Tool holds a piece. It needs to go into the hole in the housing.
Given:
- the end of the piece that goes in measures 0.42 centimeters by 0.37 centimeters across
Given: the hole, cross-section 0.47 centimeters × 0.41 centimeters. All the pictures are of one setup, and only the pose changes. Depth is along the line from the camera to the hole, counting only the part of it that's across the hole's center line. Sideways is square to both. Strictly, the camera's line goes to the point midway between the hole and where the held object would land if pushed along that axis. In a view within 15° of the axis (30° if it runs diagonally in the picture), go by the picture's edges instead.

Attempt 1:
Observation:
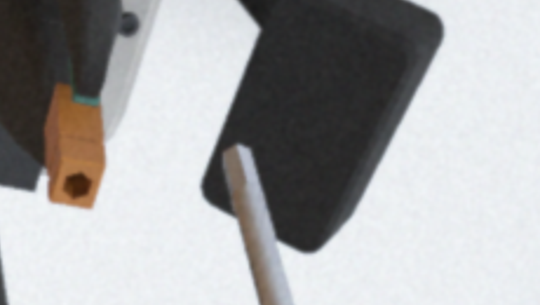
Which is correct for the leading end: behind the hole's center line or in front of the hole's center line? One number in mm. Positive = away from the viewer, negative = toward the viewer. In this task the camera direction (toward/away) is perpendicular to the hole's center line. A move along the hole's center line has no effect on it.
-0.4
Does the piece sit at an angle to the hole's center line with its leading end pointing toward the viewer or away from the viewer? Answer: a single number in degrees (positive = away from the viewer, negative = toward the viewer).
-2.0
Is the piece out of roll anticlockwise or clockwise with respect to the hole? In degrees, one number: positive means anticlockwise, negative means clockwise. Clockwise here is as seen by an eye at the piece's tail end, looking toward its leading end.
17.6

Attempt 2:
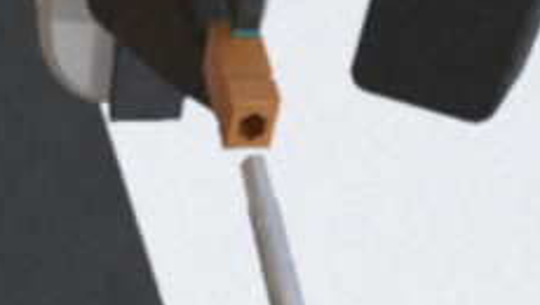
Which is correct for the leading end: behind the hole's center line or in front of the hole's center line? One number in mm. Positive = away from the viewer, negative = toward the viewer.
2.7
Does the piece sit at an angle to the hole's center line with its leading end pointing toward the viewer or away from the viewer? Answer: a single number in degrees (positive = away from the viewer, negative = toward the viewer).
3.5
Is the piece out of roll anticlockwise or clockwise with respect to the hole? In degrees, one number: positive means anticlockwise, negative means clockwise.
20.0

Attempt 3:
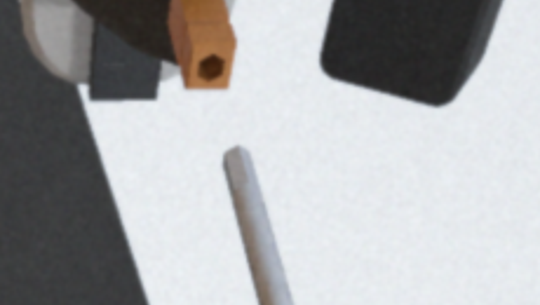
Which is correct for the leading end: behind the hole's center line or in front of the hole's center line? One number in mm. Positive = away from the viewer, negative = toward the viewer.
0.0
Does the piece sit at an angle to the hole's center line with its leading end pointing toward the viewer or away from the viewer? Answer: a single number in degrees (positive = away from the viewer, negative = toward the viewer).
0.0
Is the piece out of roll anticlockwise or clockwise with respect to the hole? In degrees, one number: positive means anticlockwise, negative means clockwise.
0.0

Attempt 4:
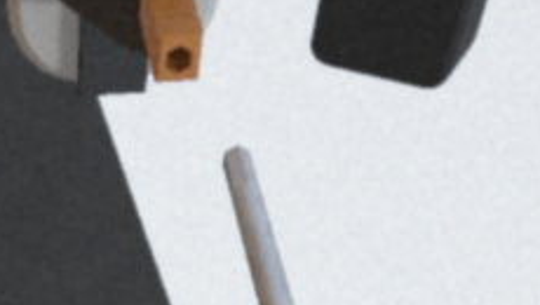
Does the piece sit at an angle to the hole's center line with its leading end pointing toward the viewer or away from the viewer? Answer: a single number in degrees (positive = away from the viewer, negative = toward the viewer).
0.0
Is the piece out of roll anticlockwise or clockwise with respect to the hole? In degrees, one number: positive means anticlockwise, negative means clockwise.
-2.3

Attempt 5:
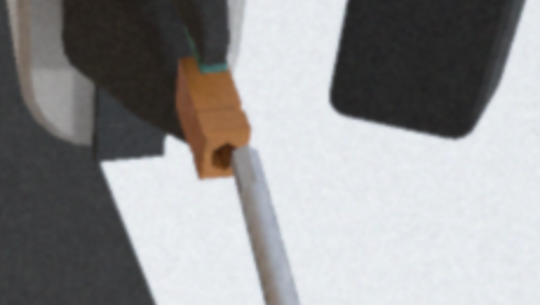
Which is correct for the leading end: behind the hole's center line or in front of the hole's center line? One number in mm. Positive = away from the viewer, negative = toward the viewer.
-2.6
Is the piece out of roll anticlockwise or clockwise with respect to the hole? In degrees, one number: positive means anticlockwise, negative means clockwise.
-3.1
